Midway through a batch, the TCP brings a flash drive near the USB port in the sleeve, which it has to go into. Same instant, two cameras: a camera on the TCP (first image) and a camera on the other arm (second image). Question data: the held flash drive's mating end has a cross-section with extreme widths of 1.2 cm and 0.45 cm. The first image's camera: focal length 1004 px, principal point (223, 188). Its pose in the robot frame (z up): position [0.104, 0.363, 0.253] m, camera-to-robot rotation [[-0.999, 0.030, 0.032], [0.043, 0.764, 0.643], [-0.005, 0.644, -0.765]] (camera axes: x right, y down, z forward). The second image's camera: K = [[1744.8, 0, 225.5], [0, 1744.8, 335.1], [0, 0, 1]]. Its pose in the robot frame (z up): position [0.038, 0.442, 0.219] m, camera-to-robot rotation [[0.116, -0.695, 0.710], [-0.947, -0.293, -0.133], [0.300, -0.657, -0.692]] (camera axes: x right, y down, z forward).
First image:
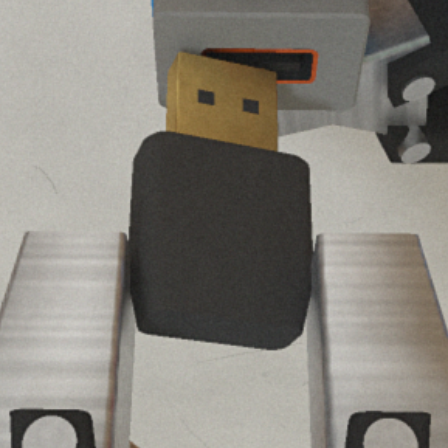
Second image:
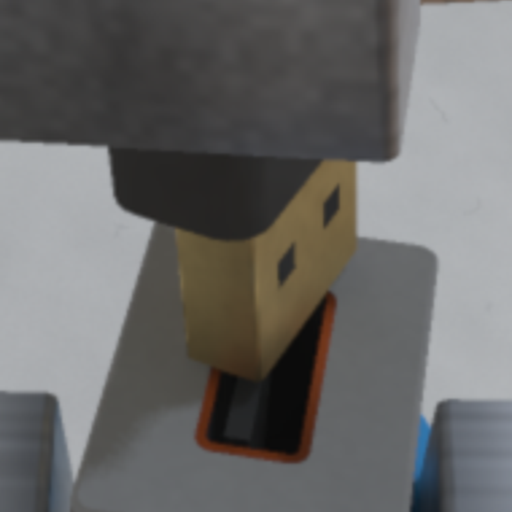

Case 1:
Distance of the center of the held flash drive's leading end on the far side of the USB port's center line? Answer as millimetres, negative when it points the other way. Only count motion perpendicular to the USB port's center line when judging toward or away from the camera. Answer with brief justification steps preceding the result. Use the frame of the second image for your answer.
The second image: leading end at (274, 304), USB port at (268, 365)
The first image: leading end at (222, 71), USB port at (259, 66)
Let g be the gap along the axis, d the offset away from the second image's camera, and s the offset to the right in the second image
s ≈ 0.0 mm
In the second image it looks 3.4 mm out along the axis: 0.71 g + 0.7 d = 3.4
In the first image it looks -4.3 mm across the axis (right is positive): -1.0 d - 0.04 s = -4.3
Solving: g = 0.5 mm, d = 4.3 mm
So: 4.3

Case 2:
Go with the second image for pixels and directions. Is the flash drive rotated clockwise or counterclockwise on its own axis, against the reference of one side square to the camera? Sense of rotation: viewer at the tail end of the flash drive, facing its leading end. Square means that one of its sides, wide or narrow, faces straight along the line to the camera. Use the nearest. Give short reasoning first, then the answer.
Across its leading end, its midline runs from (238, 292) to (311, 315)
Square to the camera, that would run from (233, 306) to (315, 302)
So it's rolled about 29° clockwise
So: clockwise

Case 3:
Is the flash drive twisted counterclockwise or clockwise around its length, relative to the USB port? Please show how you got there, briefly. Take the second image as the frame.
Across its leading end, its midline runs from (238, 292) to (311, 315)
Matched to the USB port, that would run from (234, 301) to (315, 307)
So it's rolled about 19° clockwise
So: clockwise

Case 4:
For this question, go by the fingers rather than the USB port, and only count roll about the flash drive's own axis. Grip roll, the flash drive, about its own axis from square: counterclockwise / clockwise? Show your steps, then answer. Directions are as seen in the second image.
Across its leading end, its midline runs from (238, 292) to (311, 315)
Square in the fingers, that would run from (234, 301) to (315, 307)
So it's rolled about 19° clockwise
So: clockwise

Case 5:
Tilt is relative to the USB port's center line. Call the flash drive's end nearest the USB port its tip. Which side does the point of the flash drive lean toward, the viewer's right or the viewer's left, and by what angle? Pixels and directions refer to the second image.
The viewer's right, 6°

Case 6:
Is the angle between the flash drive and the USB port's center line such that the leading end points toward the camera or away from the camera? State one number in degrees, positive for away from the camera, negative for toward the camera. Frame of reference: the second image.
0

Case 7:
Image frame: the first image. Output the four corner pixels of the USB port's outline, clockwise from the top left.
(205, 51), (313, 52), (310, 80), (205, 79)

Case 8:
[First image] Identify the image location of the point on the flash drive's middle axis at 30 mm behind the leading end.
(220, 312)

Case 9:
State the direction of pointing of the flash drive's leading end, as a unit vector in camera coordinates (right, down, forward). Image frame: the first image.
[0.01, -0.87, 0.49]

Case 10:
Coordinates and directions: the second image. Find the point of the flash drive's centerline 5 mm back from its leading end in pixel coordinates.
(271, 233)

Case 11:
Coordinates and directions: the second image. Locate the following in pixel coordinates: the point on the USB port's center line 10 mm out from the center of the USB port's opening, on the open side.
(282, 221)

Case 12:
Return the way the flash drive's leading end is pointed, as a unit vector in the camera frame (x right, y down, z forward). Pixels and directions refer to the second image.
[0.05, 0.73, 0.68]

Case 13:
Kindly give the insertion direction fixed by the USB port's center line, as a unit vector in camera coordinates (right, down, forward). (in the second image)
[-0.05, 0.72, 0.69]

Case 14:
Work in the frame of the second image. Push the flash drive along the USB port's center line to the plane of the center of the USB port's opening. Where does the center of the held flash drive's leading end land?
(274, 311)

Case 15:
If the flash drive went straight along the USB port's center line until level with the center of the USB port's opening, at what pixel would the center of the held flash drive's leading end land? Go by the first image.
(222, 67)
